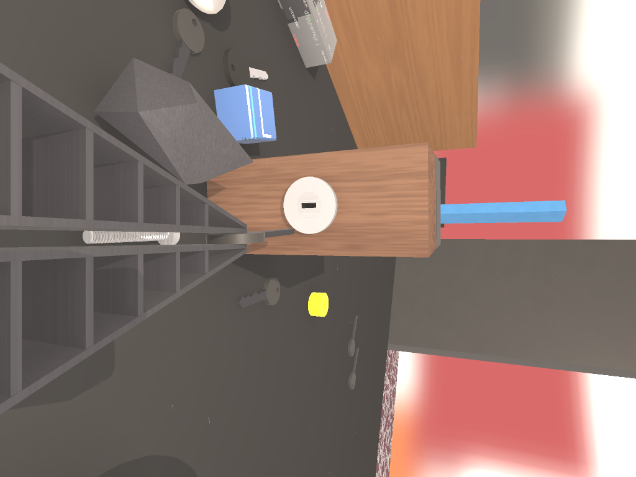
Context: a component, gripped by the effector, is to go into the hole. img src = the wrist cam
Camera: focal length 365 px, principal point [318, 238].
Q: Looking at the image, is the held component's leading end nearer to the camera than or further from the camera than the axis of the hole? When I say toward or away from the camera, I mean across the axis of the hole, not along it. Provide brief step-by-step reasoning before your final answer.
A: Tip at [289, 231], hole at [308, 205]
Gap along the axis ≈ 15.3 mm
Pushed straight in, it lands at [303, 229]
Its miss has a component of 6.6 px further from the camera
Scale that way ≈ 1.78 px/mm
Offset = 6.6 / 1.78 = 3.7 mm
Answer: Further

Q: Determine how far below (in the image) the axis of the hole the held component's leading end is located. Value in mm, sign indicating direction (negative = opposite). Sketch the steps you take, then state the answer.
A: Tip at [289, 231], hole at [308, 205]
Gap along the axis ≈ 15.3 mm
Pushed straight in, it lands at [303, 229]
Its miss has a component of 23.9 px toward the bottom of the picture
Scale that way ≈ 1.96 px/mm
Offset = 23.9 / 1.96 = 12.2 mm
Answer: 12.2

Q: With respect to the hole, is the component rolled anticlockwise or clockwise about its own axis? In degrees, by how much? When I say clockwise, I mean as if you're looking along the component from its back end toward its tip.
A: 0°
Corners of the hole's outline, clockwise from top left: [301, 203], [316, 202], [316, 207], [301, 208]
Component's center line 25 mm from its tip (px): [262, 234]
